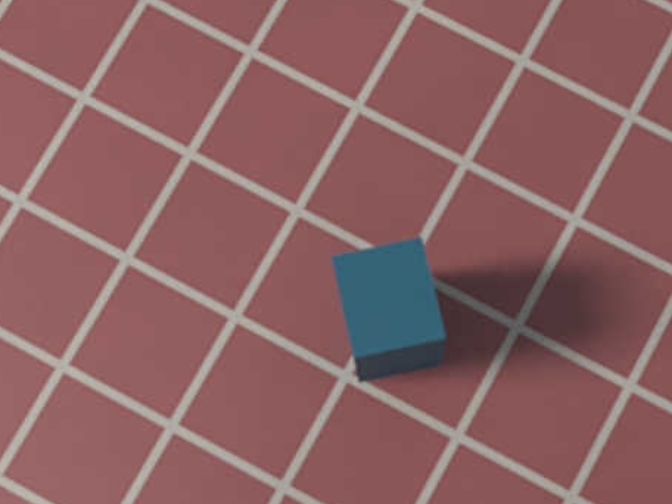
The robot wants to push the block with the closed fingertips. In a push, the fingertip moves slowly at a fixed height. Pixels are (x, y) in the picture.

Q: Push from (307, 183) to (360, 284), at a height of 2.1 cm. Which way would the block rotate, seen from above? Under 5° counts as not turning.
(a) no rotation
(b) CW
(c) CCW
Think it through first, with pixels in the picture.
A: In the picture, it goes mostly down.
The center of mass is at (388, 313). Projected to the push's height, it's at (388, 305).
The push's line passes left of the center of mass.
Pushing down, left of the center of mass, turns it counterclockwise.
Answer: c
